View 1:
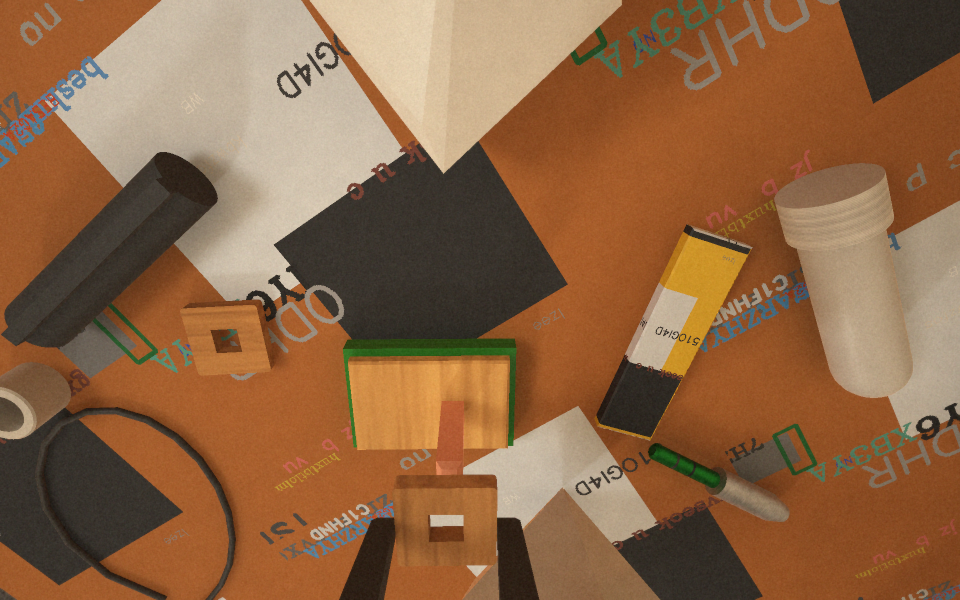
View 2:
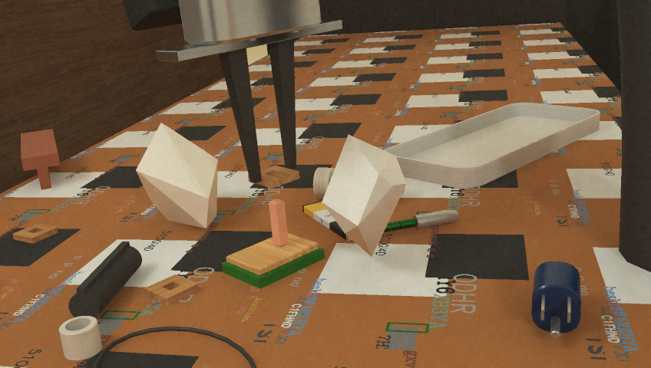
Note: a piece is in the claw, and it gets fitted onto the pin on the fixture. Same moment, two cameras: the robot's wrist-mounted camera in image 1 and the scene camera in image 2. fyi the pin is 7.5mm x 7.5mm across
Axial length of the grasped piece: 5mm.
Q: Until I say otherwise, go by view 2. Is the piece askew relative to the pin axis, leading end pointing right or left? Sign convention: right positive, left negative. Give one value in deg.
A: 0

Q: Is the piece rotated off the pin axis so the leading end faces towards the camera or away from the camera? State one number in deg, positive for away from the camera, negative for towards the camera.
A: 0
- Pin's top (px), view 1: (449, 475)
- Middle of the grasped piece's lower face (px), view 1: (446, 513)
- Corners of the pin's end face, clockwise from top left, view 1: (441, 469), (456, 469), (457, 481), (441, 481)
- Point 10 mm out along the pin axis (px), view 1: (447, 501)
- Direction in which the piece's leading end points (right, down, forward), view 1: [-0.01, -0.38, 0.93]
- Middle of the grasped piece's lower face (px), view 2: (274, 180)
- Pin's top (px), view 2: (276, 199)
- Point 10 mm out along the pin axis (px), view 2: (274, 185)
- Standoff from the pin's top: 14.1 mm
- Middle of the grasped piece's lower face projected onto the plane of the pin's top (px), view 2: (276, 199)
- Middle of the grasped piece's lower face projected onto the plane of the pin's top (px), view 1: (449, 475)
